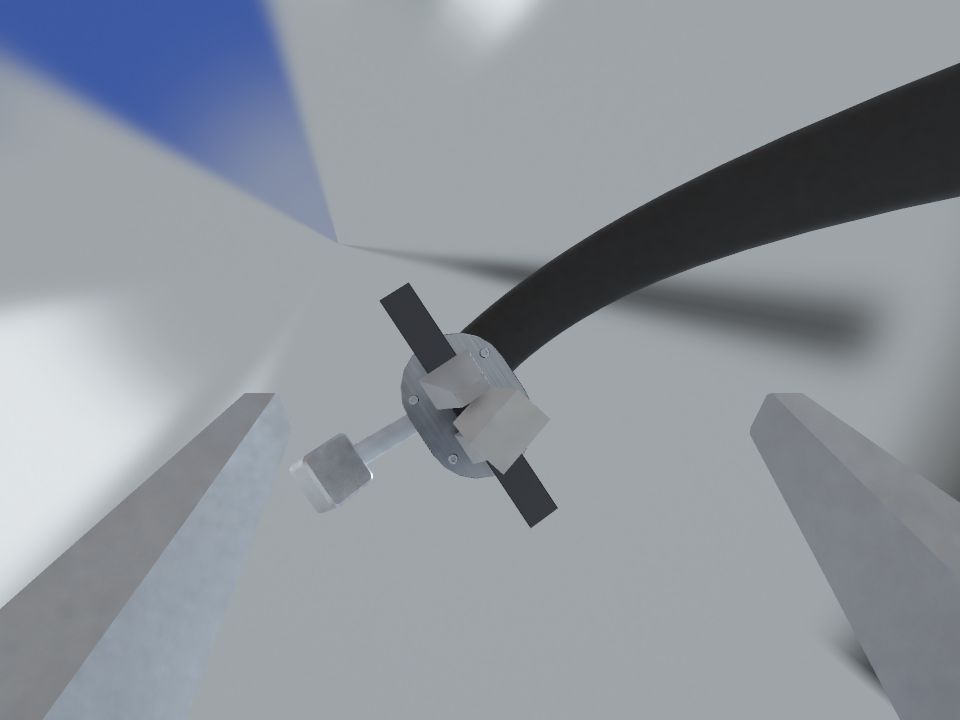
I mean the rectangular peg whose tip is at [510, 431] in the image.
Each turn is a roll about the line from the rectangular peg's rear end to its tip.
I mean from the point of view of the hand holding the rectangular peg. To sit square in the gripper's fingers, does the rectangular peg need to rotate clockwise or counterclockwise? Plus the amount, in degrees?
Counterclockwise, 14.3°
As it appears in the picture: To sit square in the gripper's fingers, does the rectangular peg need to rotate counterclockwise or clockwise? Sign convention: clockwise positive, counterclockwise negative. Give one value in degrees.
14.3
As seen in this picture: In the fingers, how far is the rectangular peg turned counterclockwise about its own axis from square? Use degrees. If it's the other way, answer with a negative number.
14.3
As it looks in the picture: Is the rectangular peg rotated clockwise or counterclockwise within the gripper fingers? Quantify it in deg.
Counterclockwise, 14.3°
